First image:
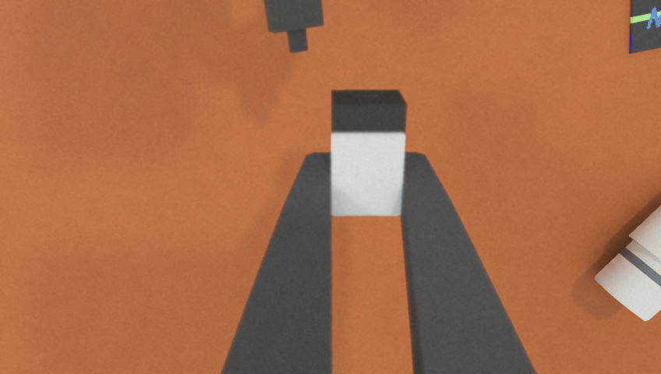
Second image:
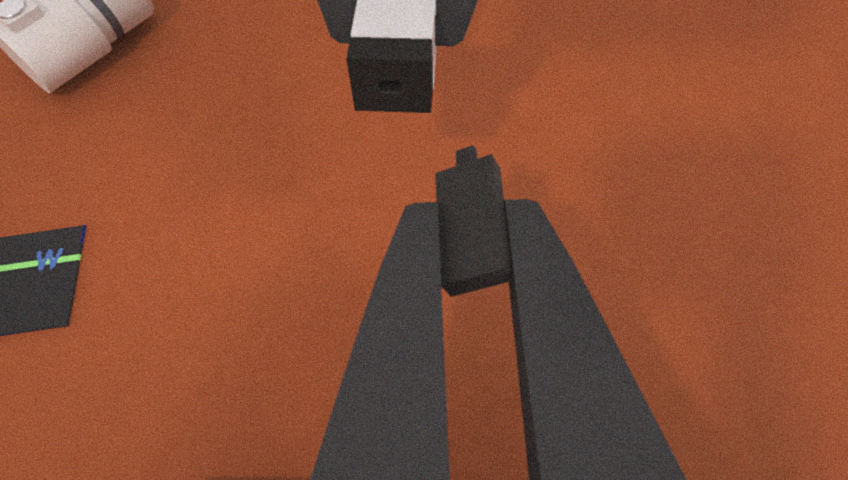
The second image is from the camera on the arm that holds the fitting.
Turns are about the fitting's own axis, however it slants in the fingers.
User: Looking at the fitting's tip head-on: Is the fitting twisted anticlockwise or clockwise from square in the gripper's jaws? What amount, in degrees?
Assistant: 25.0° clockwise
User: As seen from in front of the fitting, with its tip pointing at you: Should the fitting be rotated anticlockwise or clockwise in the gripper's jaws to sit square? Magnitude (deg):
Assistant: 25.0° anticlockwise
